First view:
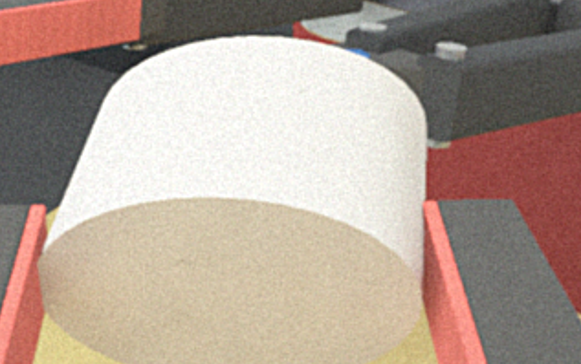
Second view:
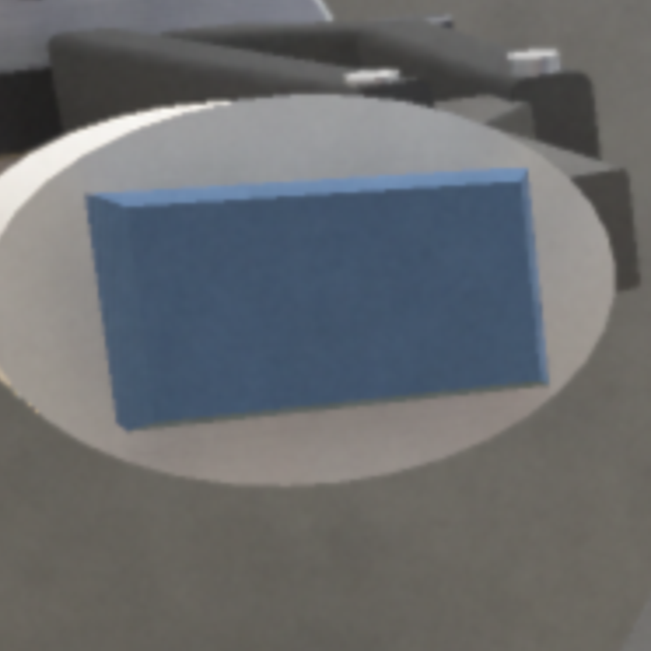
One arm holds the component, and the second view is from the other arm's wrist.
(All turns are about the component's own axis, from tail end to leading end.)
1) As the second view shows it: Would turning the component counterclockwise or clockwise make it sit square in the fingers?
counterclockwise
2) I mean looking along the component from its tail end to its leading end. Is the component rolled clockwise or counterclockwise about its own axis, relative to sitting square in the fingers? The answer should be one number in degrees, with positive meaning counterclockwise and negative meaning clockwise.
5
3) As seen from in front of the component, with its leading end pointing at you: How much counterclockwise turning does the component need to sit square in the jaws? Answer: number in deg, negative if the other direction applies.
5
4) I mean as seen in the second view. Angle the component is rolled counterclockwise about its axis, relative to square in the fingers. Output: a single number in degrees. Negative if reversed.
-5
